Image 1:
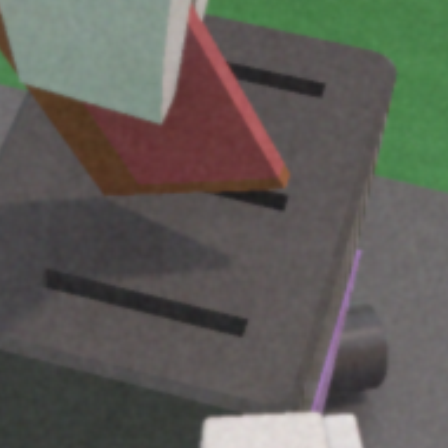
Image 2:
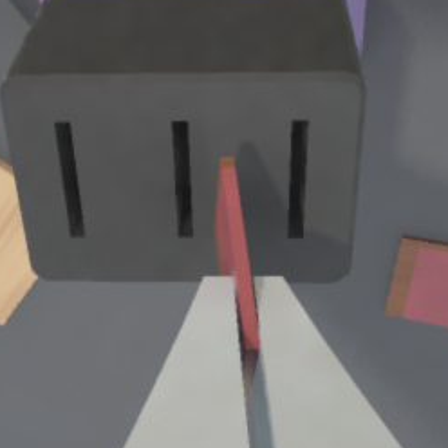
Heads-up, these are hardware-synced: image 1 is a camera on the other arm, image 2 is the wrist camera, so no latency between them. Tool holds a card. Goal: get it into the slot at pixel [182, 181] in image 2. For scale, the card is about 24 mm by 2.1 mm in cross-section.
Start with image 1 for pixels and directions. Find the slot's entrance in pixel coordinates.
(188, 180)

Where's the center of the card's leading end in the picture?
(194, 186)

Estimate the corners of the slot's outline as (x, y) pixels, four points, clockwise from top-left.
(96, 149), (289, 195), (284, 211), (89, 165)

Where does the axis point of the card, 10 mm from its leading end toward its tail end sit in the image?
(159, 132)

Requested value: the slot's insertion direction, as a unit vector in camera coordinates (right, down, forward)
[0.00, 0.56, 0.83]

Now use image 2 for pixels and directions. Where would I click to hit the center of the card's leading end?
(222, 194)

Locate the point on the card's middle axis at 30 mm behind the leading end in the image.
(245, 364)

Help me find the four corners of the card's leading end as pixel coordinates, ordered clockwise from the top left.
(219, 156), (233, 155), (225, 227), (213, 227)

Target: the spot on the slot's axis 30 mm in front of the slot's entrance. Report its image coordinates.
(170, 292)

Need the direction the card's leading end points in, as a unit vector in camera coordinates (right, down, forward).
[-0.09, -0.87, 0.48]

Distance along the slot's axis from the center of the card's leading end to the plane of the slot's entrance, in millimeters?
7.2 mm

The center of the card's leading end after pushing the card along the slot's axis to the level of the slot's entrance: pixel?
(223, 171)

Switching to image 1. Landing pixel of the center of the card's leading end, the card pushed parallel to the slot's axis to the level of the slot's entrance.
(190, 227)

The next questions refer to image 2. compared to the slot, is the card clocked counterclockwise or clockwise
clockwise

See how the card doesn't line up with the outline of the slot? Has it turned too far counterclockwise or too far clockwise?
clockwise

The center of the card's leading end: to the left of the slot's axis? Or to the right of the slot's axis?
right

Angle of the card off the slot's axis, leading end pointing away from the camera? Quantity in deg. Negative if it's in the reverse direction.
-26

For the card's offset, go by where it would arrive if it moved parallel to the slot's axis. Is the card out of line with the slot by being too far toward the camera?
Yes

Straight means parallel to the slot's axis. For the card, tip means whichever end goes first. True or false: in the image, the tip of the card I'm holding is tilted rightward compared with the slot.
False

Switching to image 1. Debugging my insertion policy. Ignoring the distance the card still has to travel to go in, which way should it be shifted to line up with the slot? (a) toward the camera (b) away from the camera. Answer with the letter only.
b

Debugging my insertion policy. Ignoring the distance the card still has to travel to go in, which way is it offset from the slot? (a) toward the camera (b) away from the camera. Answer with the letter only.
a
